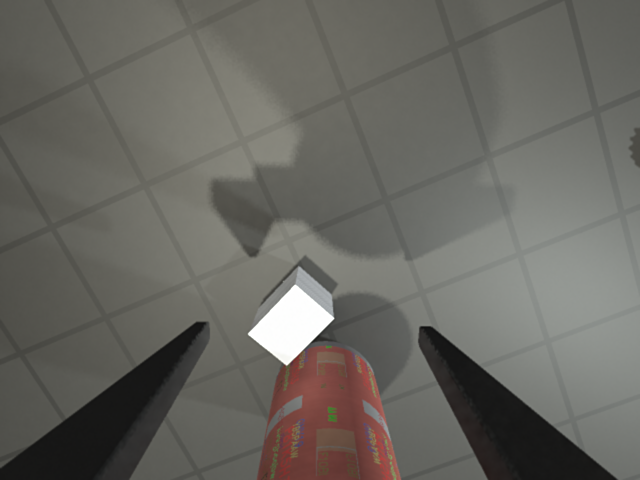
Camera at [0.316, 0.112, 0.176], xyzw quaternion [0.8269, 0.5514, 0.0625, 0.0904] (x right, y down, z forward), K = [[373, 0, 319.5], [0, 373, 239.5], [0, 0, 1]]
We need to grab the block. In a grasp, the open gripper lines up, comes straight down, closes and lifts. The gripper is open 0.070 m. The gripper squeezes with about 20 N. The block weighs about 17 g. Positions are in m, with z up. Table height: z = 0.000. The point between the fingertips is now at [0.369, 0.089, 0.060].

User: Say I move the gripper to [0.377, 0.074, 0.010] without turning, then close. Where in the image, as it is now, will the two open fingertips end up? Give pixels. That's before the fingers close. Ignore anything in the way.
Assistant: [218, 308] and [366, 311]

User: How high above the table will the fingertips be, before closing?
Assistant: 0.010 m

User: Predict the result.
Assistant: It's held firmly, and lifts cleanly.
